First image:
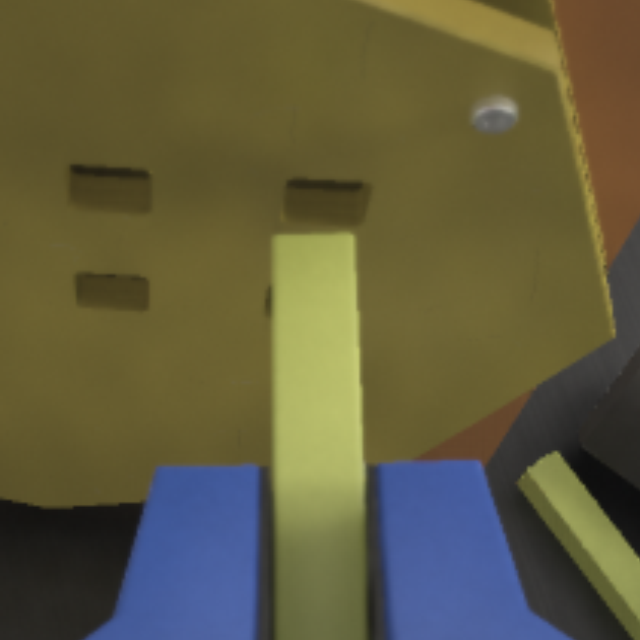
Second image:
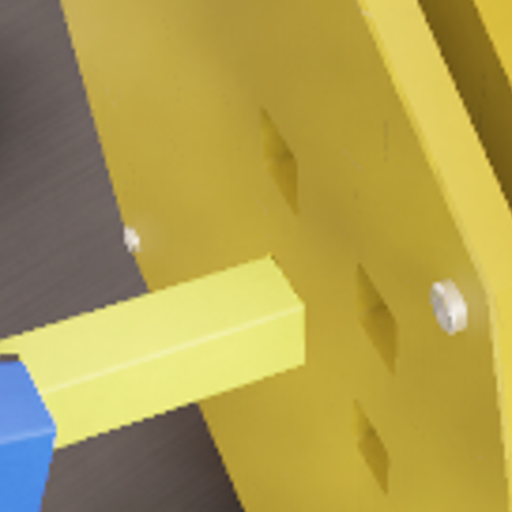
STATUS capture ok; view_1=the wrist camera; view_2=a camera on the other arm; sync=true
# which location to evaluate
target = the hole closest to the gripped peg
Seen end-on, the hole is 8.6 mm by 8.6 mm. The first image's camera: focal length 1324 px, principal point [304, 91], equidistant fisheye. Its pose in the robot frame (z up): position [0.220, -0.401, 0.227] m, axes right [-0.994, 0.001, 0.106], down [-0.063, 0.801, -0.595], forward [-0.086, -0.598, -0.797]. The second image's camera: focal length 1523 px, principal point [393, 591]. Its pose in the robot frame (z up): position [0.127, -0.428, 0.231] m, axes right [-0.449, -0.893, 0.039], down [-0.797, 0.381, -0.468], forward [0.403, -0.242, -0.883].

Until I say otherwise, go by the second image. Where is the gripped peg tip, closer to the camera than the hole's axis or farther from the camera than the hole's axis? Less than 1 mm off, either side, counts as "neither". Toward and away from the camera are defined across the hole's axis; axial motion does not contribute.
closer
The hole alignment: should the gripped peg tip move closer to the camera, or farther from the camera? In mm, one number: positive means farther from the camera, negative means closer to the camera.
2.3
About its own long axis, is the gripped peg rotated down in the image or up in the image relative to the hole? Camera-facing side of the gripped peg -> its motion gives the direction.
up
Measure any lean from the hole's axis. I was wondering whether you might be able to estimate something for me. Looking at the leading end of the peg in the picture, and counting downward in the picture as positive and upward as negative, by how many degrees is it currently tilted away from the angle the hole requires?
+2°
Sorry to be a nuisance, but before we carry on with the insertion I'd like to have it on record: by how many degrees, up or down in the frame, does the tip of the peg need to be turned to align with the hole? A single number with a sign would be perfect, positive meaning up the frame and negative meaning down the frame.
+2°
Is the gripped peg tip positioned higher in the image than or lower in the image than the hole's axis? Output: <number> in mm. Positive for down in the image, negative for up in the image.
-3.7
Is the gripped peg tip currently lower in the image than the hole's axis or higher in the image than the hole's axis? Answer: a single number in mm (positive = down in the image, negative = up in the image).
-3.7
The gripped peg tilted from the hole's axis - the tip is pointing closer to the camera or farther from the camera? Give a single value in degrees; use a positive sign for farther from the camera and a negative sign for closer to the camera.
3
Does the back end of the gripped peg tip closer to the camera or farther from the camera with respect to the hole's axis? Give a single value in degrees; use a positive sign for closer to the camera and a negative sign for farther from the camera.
3
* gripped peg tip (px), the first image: [313, 255]
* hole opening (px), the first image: [325, 203]
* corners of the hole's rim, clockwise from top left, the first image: [287, 177], [374, 182], [362, 227], [279, 223]
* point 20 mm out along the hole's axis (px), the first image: [327, 386]
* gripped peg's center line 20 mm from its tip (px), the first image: [317, 448]
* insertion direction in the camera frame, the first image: [0.00, -0.80, 0.60]
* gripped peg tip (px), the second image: [288, 310]
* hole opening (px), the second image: [376, 319]
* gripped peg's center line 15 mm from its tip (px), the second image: [134, 360]
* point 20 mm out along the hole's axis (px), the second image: [180, 393]
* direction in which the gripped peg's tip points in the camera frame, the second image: [0.89, -0.35, 0.30]
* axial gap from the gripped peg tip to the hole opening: 8.3 mm
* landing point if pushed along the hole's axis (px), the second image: [369, 280]
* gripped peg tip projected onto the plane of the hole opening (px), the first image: [313, 181]
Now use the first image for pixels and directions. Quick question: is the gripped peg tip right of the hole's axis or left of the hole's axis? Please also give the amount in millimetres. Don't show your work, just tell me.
1.2 mm left
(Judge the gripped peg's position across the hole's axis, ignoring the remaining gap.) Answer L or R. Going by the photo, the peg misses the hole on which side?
L
